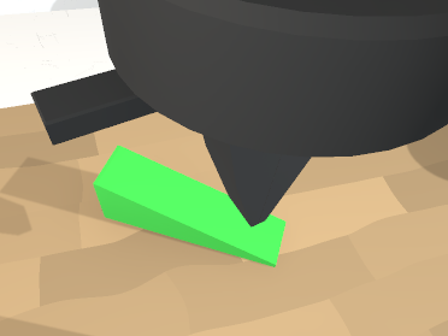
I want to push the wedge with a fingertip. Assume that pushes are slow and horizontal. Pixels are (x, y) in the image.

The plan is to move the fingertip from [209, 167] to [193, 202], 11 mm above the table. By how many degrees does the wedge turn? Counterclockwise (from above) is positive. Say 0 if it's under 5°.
-24
